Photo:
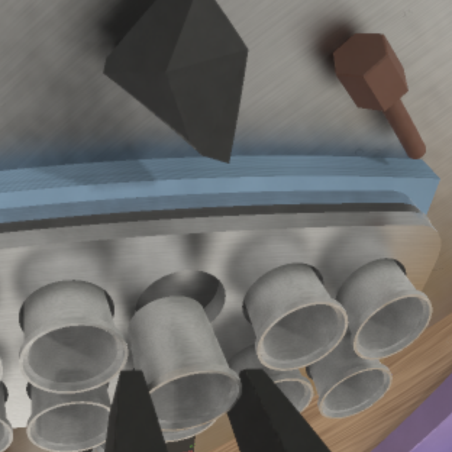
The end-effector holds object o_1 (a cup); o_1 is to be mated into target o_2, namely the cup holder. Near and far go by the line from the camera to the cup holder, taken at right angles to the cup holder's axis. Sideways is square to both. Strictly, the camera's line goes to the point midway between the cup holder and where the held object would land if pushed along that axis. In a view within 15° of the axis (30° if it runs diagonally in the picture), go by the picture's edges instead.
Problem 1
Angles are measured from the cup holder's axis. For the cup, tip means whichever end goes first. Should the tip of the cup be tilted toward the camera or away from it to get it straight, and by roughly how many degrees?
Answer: Away from the camera, 3°
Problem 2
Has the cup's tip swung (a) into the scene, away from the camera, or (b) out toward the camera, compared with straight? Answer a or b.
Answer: b
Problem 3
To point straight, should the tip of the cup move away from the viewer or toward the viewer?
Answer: away
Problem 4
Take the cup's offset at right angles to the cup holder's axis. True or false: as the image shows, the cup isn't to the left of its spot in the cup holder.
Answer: False
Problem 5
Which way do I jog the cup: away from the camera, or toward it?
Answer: toward
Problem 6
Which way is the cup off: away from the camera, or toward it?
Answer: away
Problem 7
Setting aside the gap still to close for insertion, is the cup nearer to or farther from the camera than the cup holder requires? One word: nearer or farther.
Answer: farther
